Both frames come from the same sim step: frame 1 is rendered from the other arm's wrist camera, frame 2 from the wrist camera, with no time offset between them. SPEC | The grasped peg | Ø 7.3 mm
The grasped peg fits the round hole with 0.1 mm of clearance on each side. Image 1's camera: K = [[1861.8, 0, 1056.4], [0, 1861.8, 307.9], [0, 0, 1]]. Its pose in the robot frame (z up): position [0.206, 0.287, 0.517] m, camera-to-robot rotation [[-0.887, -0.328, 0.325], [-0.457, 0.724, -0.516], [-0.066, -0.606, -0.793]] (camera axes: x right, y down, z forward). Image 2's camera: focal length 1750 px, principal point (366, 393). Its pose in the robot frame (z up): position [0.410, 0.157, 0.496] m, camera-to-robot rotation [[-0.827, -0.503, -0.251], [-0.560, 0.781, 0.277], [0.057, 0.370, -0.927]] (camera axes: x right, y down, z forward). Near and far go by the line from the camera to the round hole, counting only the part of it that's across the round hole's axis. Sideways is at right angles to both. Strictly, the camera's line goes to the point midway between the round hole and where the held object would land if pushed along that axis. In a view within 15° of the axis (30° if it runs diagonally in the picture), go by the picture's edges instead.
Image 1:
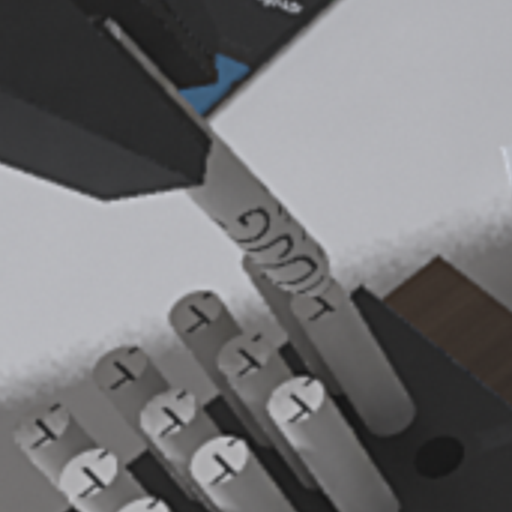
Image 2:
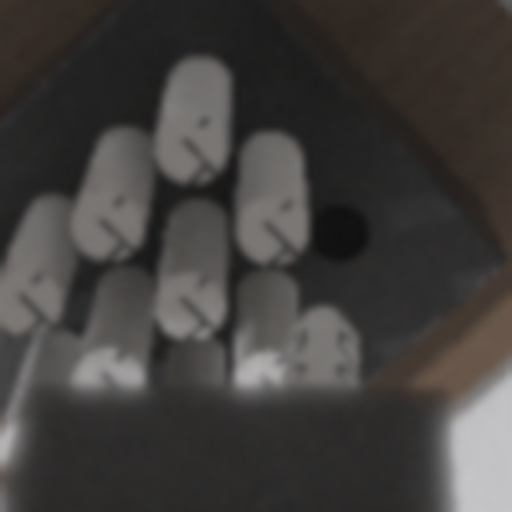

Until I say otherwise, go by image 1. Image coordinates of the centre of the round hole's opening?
(439, 456)
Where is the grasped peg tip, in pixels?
(315, 282)
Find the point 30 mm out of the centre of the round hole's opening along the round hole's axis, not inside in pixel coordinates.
(365, 335)
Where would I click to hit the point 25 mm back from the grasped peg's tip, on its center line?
(221, 184)
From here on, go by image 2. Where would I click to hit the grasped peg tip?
(323, 326)
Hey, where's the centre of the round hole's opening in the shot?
(339, 233)
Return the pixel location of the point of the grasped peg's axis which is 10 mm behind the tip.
(320, 378)
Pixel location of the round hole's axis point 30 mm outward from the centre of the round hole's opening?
(351, 314)
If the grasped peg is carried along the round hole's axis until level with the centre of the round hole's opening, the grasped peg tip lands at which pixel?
(312, 216)
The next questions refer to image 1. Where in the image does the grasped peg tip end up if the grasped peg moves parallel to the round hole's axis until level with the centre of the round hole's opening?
(418, 447)
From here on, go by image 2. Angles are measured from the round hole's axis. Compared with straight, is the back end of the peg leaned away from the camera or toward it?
Away from the camera
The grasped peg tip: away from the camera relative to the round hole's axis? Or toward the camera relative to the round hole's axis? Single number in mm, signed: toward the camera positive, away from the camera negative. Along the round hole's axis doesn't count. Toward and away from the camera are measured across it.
2.5
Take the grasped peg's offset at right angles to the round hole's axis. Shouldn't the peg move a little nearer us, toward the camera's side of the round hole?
No
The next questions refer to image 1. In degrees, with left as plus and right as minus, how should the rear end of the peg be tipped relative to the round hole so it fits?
-8°
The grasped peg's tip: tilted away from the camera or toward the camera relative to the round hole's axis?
away
